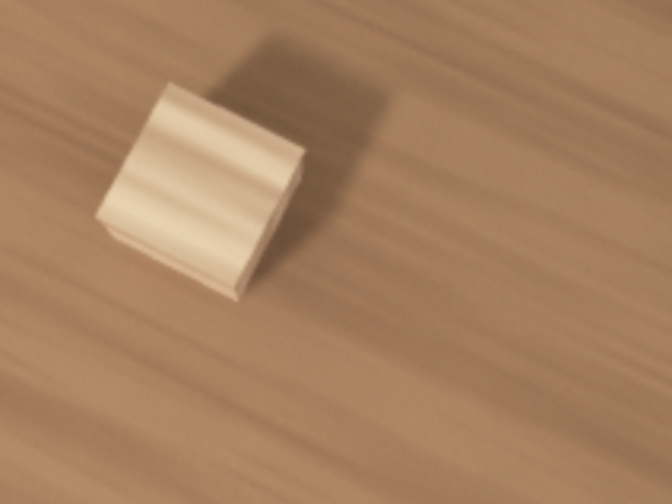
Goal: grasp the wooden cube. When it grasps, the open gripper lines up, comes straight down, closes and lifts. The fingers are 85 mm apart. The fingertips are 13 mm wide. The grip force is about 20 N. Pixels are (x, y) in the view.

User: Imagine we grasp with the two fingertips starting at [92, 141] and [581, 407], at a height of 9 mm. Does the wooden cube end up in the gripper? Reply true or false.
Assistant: true
